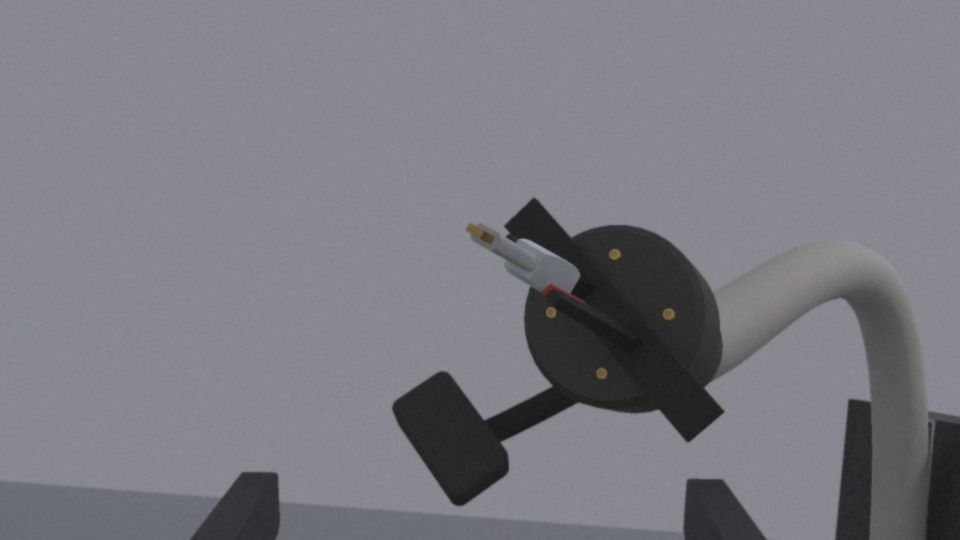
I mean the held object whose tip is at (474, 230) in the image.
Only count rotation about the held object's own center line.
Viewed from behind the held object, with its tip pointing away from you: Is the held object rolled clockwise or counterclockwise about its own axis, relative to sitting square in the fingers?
clockwise
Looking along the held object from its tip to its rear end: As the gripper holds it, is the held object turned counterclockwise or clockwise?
counterclockwise
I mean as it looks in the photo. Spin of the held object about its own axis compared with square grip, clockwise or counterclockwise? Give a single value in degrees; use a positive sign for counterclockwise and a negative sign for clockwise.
+18
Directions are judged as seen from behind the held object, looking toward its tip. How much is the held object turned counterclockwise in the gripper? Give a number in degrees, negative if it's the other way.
-18
